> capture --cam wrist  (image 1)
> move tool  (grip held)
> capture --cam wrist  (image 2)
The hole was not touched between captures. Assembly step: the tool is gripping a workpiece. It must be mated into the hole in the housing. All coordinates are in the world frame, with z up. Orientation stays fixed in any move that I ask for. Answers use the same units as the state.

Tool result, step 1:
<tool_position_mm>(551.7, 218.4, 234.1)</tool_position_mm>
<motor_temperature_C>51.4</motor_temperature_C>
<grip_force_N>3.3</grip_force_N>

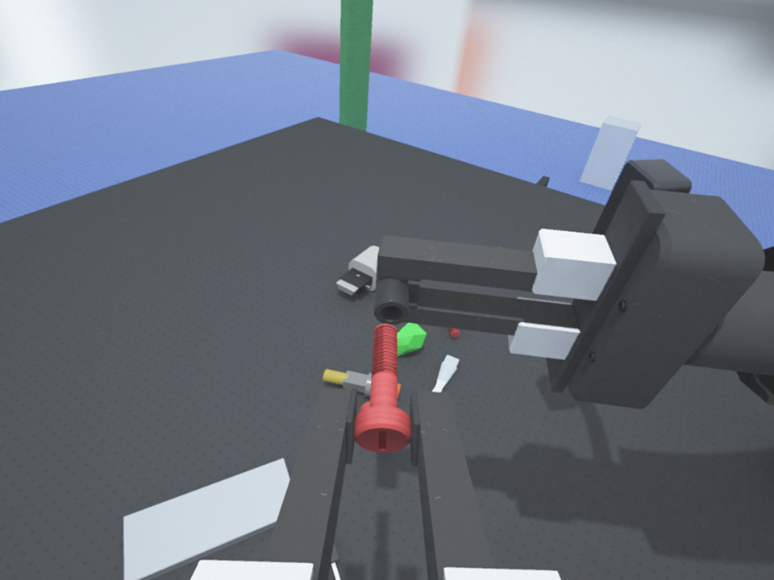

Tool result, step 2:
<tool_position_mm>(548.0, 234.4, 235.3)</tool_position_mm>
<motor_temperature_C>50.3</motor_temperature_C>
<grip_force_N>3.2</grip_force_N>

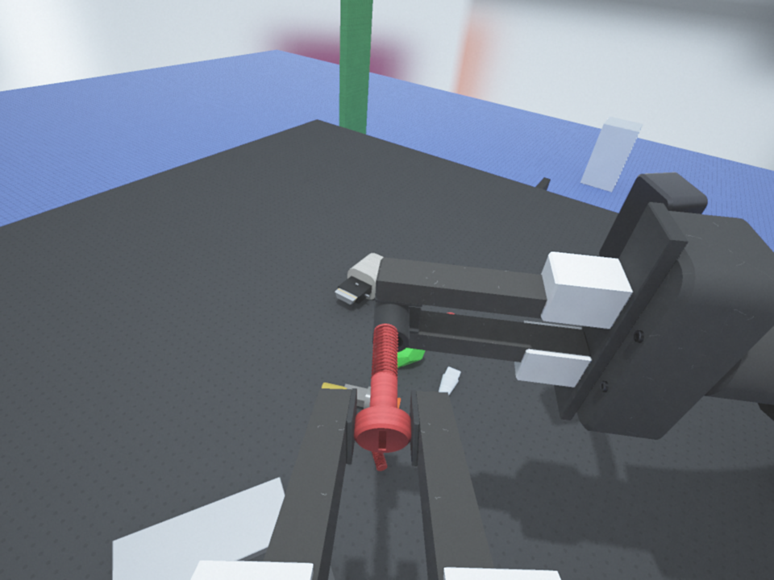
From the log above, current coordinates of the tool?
(548.0, 234.4, 235.3)
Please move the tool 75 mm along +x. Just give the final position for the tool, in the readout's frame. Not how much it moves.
(623.0, 234.4, 235.3)
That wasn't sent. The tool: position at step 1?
(551.7, 218.4, 234.1)
